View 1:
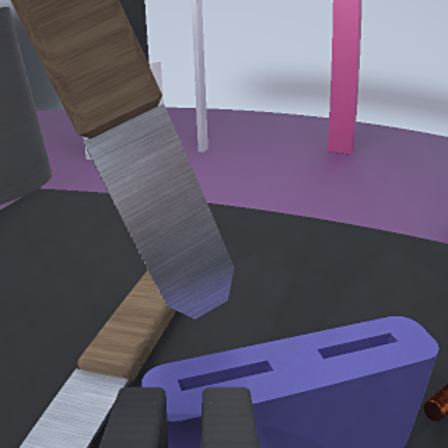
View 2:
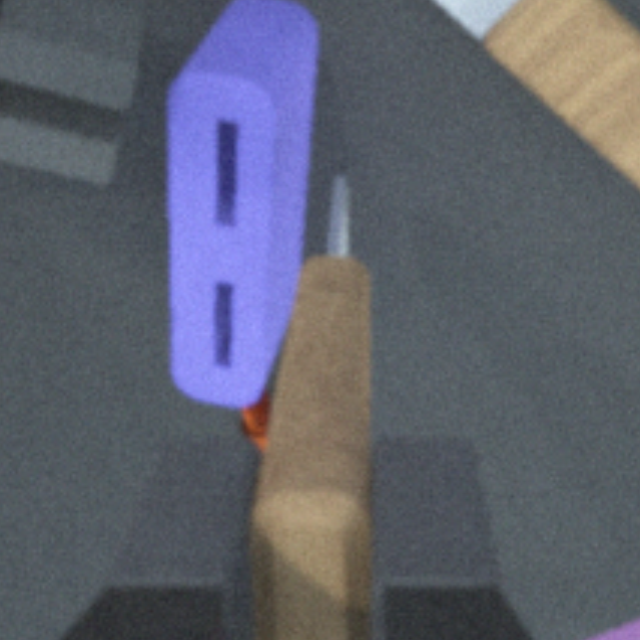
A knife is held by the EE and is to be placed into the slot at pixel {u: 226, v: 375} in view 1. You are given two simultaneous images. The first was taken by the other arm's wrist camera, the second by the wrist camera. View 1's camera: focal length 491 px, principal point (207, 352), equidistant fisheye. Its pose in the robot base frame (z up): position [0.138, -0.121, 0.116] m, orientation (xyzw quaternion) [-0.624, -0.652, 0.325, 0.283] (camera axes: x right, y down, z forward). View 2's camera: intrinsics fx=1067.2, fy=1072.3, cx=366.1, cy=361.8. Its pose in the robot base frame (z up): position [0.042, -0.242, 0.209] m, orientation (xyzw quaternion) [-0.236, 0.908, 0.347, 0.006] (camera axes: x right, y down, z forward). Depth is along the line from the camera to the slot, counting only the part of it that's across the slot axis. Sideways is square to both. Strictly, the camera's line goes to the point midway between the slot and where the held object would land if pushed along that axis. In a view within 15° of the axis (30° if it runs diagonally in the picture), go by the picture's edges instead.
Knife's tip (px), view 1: (210, 309)
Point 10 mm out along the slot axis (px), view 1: (225, 342)
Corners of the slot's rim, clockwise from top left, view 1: (177, 379), (267, 360), (273, 370), (181, 391)
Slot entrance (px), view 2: (226, 175)
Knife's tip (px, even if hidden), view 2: (342, 221)
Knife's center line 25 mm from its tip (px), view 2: (339, 261)
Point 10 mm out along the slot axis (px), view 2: (211, 202)
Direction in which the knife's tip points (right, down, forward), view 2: [0.00, -0.38, 0.92]
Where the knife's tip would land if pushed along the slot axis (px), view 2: (345, 212)
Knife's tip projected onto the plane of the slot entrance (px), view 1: (211, 319)
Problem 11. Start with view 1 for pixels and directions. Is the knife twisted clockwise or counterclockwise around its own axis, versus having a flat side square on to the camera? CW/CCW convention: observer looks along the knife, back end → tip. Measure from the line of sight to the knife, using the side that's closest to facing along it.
Counterclockwise
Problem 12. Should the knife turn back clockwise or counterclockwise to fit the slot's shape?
clockwise
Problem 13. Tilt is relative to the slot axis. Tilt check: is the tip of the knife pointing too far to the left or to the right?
right
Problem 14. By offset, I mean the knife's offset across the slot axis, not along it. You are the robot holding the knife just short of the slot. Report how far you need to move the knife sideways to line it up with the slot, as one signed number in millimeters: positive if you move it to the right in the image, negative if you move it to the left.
+3 mm
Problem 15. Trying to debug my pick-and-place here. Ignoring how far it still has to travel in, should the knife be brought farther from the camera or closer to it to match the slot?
Closer
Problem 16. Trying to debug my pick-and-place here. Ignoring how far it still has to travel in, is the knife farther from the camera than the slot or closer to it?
Farther
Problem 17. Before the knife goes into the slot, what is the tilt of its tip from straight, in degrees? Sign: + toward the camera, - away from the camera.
+3°
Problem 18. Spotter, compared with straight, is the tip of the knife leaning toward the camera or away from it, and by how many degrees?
Toward the camera, 3°
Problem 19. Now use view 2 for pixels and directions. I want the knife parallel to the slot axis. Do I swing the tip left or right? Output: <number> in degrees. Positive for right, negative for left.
2
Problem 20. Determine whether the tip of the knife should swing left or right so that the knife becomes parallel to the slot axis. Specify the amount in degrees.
2 degrees right
